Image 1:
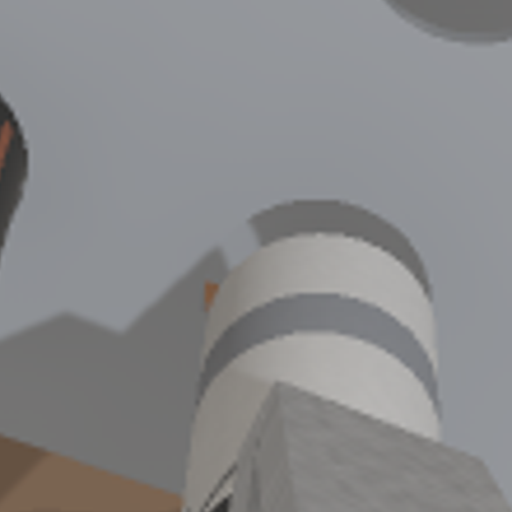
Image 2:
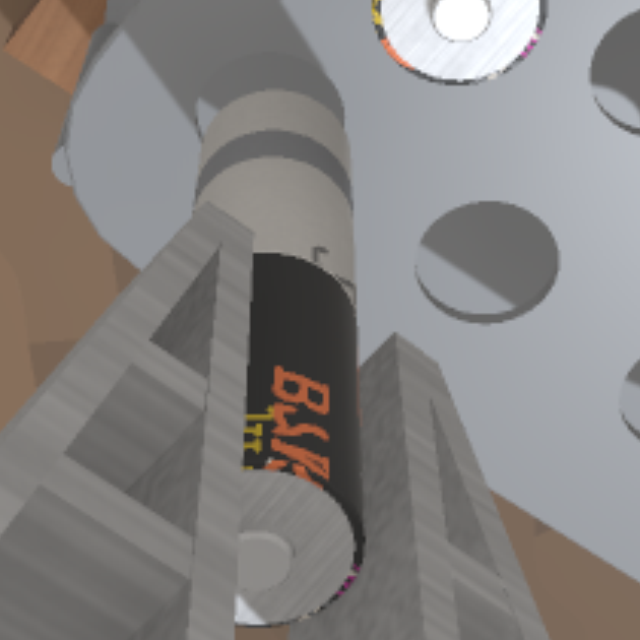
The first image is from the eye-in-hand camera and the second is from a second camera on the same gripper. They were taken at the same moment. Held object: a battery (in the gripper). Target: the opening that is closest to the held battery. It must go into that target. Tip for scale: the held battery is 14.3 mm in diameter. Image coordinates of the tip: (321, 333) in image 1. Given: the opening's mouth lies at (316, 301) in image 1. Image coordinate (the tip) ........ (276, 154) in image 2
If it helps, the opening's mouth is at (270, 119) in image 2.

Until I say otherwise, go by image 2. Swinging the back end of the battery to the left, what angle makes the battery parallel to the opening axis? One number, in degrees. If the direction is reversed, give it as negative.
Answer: 1
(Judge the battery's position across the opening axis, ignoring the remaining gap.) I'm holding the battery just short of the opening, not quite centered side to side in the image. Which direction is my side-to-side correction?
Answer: Leftward.
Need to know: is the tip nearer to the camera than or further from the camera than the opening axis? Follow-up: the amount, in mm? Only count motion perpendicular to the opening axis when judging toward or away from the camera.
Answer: further, 1 mm
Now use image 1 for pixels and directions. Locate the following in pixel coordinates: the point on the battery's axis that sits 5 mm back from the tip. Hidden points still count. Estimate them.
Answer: (319, 375)
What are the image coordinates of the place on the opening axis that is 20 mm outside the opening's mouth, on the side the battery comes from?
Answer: (307, 478)
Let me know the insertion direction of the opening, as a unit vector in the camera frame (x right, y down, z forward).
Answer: [0.00, -0.35, 0.94]
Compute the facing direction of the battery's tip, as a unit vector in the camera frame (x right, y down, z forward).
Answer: [0.00, -0.34, 0.94]
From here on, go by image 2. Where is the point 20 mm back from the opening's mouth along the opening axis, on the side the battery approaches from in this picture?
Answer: (260, 233)
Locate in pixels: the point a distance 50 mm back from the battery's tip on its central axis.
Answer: (257, 549)
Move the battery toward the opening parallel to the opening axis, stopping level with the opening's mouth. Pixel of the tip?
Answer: (278, 125)
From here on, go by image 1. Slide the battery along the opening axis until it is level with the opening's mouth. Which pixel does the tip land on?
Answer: (323, 288)
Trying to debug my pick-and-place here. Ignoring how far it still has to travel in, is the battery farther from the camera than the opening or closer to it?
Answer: Closer
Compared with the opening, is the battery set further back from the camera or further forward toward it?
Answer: Further forward
